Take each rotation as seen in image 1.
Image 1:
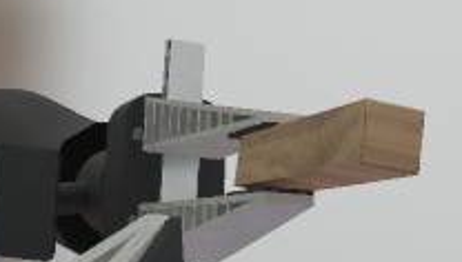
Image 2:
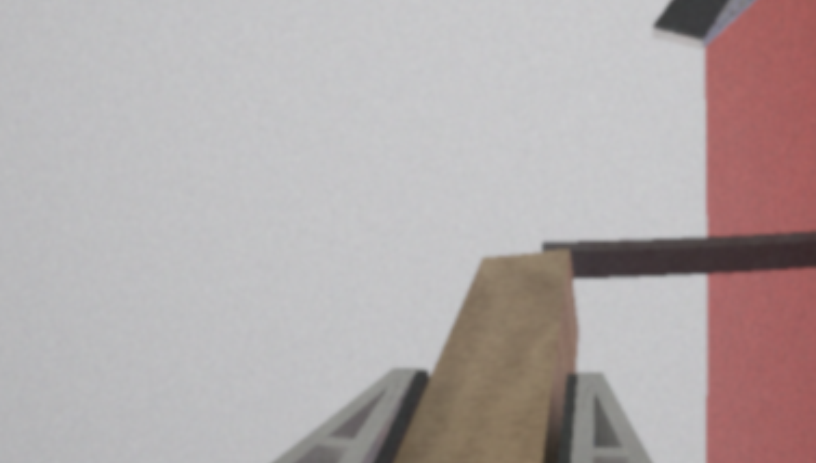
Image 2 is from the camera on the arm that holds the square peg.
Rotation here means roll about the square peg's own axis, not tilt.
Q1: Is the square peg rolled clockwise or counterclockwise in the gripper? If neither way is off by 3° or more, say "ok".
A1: clockwise

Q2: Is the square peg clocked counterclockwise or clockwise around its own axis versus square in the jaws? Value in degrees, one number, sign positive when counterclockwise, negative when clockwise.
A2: -6

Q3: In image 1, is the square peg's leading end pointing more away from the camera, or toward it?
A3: toward
